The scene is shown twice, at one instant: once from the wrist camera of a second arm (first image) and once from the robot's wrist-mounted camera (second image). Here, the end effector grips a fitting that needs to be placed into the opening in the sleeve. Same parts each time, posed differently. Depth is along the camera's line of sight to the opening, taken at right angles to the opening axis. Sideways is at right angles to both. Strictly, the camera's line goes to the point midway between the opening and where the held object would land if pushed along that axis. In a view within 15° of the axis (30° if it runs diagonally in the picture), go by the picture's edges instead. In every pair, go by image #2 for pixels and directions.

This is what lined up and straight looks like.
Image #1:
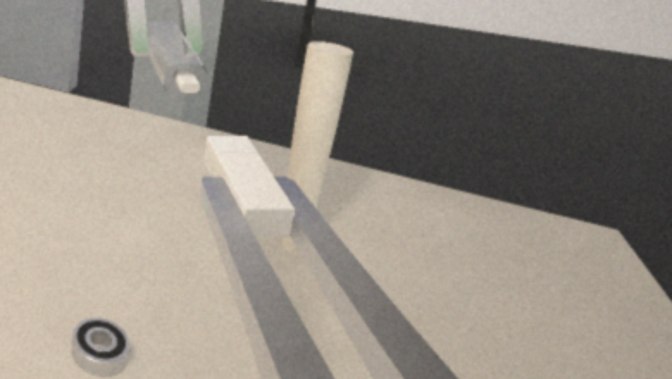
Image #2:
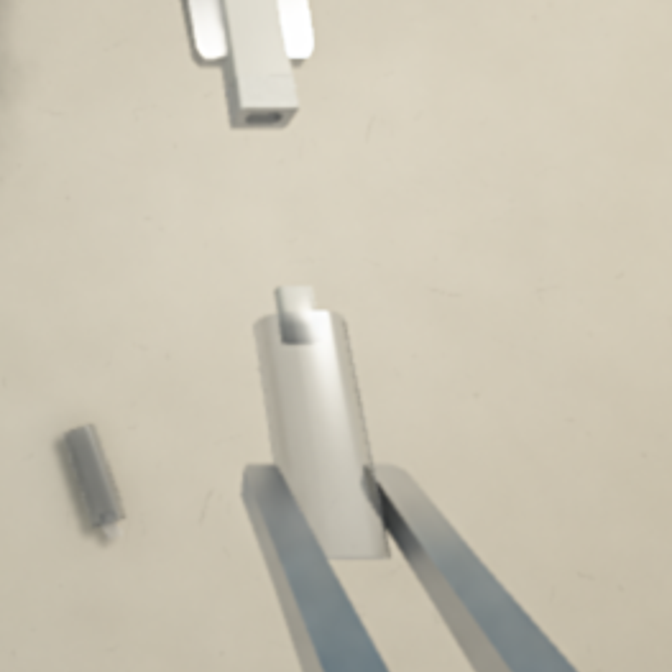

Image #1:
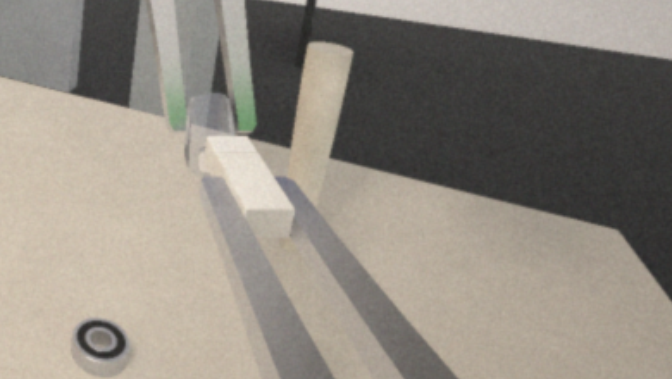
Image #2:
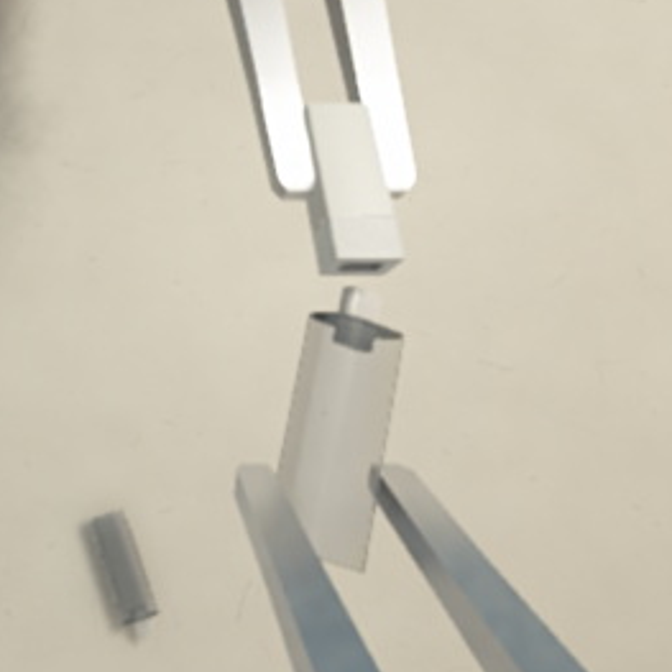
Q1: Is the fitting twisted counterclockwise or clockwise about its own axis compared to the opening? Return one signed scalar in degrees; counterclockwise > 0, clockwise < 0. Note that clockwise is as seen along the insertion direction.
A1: -18

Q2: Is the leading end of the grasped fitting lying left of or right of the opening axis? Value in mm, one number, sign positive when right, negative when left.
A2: -0.5

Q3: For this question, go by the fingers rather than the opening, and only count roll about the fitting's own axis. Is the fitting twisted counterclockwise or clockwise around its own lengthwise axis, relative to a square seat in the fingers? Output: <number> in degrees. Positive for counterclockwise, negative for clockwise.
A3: -16

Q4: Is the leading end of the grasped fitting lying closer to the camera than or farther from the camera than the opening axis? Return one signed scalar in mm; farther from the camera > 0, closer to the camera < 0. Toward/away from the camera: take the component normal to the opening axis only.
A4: 6.0
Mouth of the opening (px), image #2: (360,267)
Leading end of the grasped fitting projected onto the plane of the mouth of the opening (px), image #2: (359,280)

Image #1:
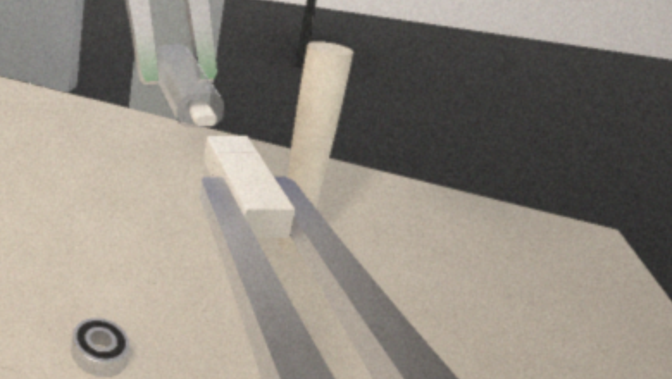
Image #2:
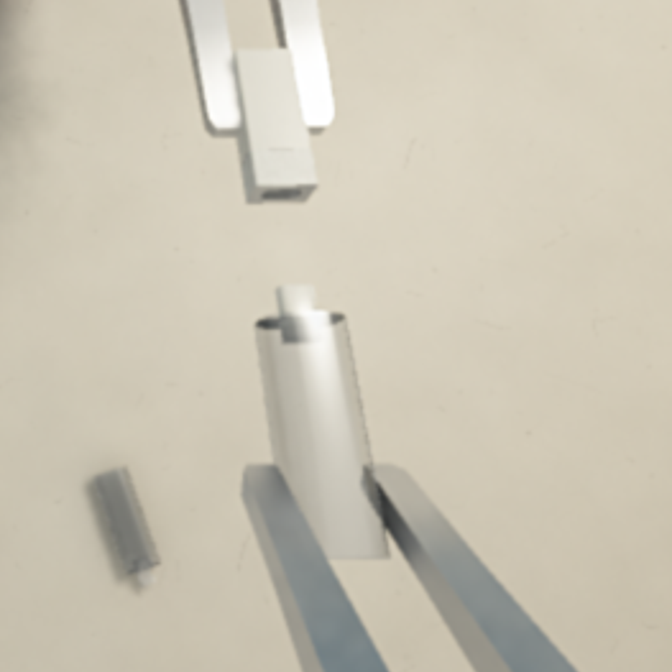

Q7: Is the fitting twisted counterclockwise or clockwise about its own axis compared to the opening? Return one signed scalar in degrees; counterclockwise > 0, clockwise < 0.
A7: -3

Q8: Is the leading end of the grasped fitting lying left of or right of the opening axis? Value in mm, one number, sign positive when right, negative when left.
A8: -0.5

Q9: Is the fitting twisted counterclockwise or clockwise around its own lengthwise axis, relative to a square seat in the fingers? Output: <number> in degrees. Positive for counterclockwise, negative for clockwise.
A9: 0

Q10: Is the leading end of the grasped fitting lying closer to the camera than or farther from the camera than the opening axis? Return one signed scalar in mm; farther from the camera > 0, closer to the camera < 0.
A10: 1.3
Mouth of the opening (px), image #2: (281,194)
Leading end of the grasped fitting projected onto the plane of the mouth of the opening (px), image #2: (278,198)

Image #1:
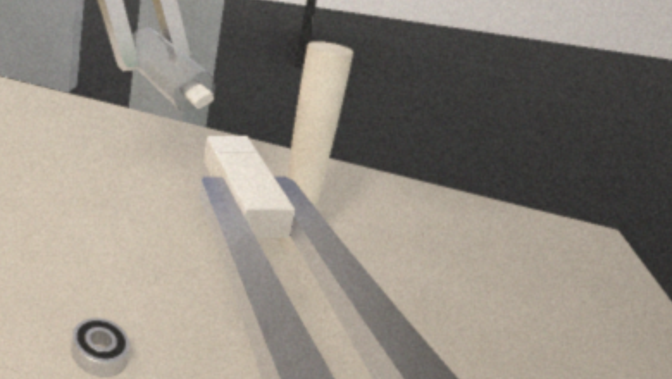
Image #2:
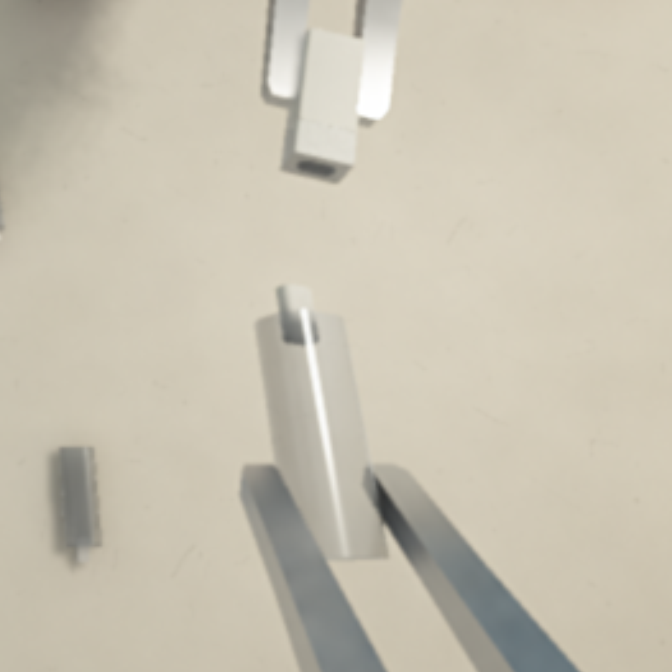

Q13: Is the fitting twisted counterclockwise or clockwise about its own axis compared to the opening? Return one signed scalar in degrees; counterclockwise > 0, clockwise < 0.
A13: -26

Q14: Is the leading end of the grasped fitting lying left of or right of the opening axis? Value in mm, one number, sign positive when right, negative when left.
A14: -1.3

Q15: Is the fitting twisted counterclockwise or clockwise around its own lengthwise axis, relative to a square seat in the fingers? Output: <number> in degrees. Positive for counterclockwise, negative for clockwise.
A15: -27

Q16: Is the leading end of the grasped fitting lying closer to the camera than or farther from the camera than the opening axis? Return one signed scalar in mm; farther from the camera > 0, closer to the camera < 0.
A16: -0.8
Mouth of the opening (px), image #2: (316,168)
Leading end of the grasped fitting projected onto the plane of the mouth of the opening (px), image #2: (307,164)

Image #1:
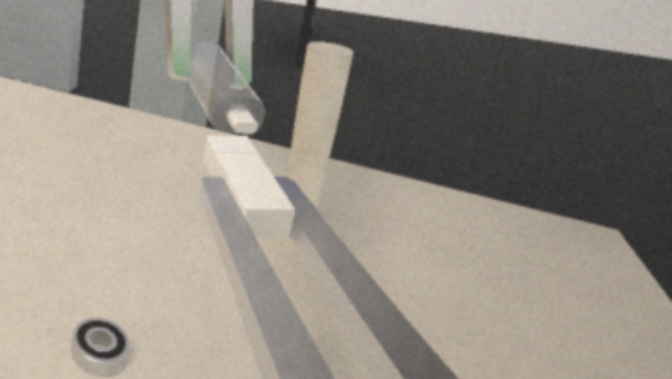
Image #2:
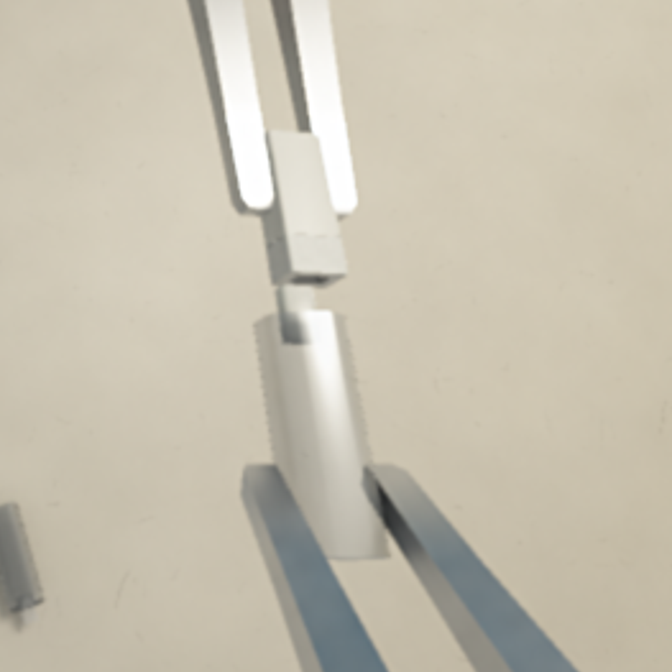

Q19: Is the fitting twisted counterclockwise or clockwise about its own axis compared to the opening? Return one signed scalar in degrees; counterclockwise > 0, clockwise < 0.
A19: 3

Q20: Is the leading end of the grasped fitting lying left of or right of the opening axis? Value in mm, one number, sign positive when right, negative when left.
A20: -2.4

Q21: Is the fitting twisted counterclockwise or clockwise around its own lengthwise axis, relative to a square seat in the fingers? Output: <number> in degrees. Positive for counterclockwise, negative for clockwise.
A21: -6

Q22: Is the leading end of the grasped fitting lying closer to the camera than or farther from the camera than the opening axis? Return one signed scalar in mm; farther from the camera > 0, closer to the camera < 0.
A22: -5.9
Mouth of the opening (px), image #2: (309,280)
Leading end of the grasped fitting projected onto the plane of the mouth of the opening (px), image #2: (289,269)
